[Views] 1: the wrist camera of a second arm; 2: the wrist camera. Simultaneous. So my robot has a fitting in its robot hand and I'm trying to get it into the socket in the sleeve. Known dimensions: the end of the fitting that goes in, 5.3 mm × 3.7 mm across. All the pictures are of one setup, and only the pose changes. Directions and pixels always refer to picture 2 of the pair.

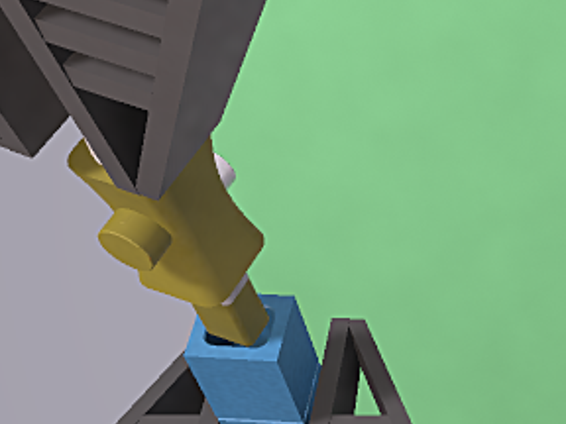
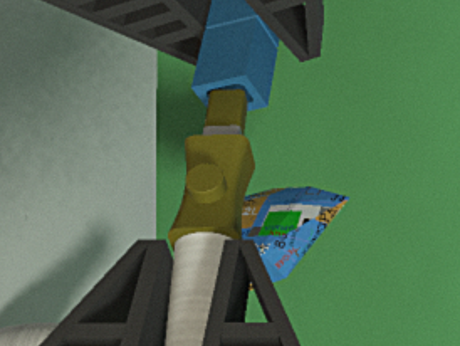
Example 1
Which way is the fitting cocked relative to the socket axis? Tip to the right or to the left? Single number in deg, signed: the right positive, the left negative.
-2

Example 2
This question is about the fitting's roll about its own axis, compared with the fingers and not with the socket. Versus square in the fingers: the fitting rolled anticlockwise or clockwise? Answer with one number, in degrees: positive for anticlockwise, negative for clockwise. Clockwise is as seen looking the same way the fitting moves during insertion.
0
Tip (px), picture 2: (229, 97)
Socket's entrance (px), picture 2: (229, 97)
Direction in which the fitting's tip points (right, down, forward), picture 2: [-0.06, -0.75, 0.66]

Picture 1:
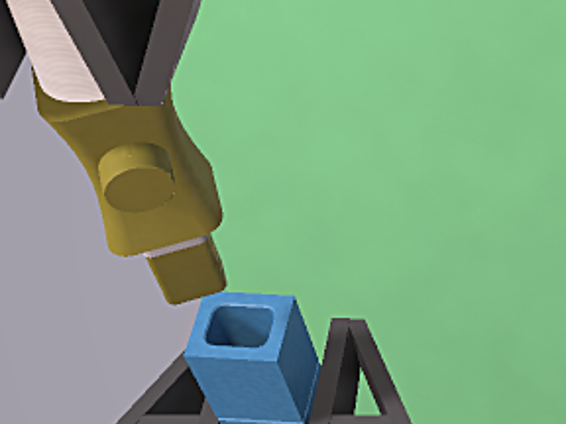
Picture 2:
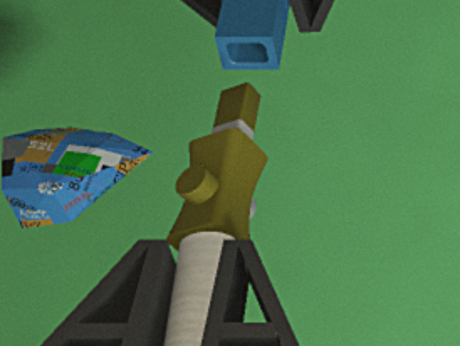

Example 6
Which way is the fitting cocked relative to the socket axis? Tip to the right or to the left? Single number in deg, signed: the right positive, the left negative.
0

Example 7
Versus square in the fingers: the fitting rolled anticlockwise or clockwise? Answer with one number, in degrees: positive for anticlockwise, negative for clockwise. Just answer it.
25
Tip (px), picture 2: (241, 93)
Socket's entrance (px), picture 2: (247, 53)
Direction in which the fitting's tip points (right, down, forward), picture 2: [0.00, -0.77, 0.64]

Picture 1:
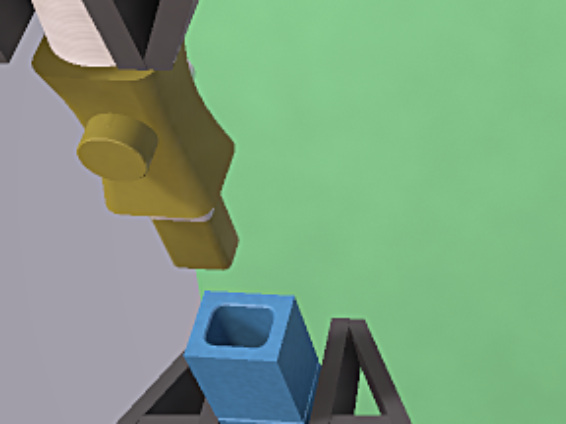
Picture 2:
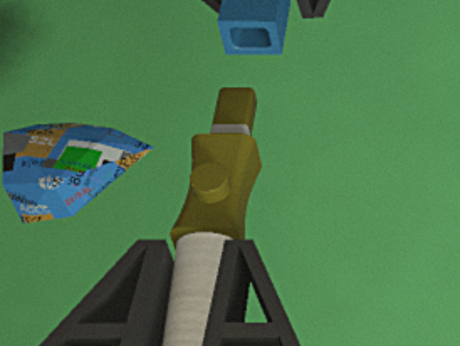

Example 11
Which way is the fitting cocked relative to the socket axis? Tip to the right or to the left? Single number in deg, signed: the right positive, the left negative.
0

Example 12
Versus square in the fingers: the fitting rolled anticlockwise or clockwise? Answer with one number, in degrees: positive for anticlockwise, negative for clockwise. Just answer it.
0
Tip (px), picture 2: (238, 95)
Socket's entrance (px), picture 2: (250, 38)
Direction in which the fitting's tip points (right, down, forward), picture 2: [-0.01, -0.76, 0.65]

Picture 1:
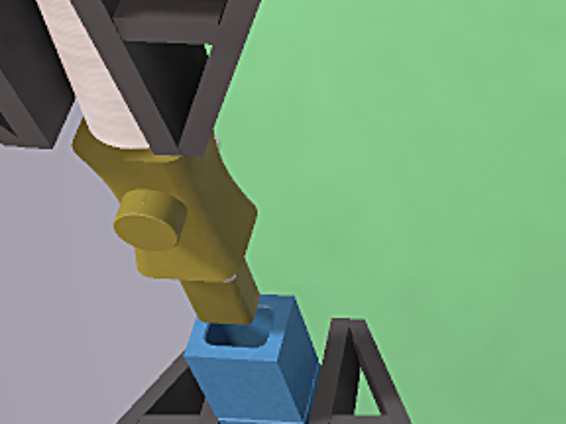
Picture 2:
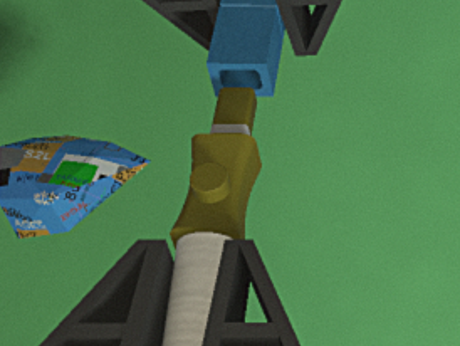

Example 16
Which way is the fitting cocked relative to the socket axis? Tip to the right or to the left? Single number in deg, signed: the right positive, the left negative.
0

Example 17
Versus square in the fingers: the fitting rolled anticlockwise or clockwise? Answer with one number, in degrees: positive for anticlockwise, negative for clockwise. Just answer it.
0
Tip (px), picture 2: (238, 95)
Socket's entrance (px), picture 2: (240, 80)
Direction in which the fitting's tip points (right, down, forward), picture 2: [-0.01, -0.76, 0.65]

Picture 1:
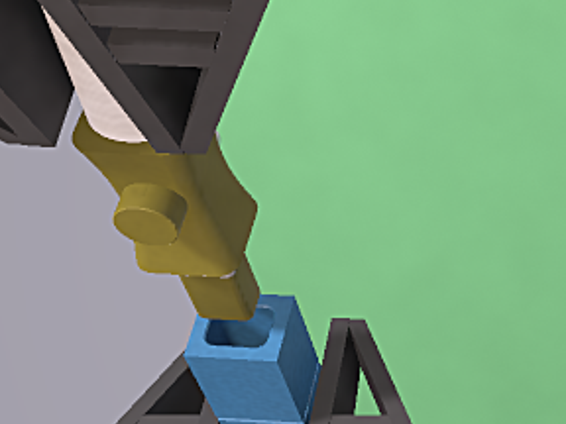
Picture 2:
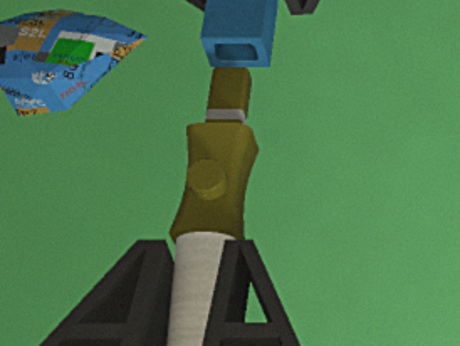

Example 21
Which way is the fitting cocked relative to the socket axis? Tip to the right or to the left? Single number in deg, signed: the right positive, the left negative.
0

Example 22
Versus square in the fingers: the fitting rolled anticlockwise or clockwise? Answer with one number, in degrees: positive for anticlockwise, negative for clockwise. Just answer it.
0
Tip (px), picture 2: (232, 74)
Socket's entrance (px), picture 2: (235, 52)
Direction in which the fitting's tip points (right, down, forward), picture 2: [-0.01, -0.85, 0.53]
